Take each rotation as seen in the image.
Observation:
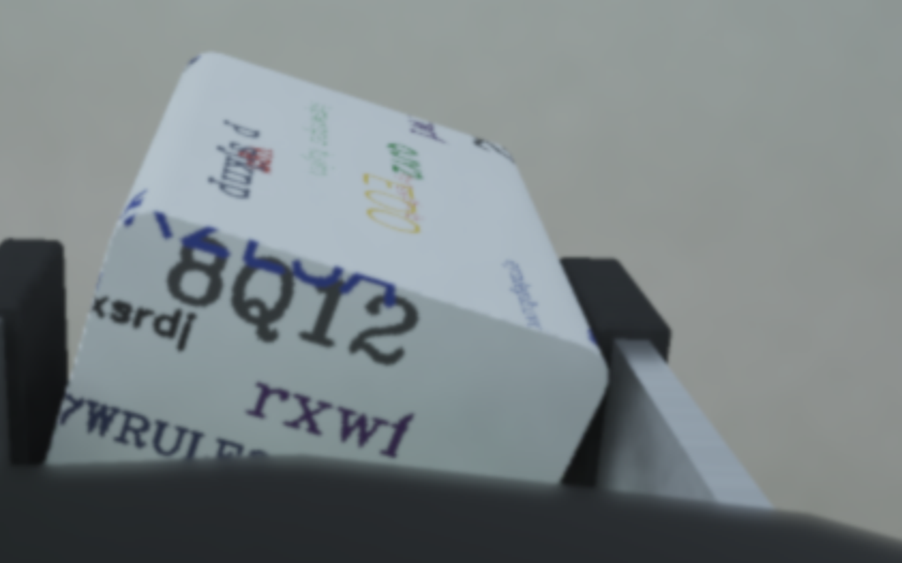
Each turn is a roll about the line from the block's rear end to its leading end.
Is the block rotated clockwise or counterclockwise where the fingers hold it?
Clockwise
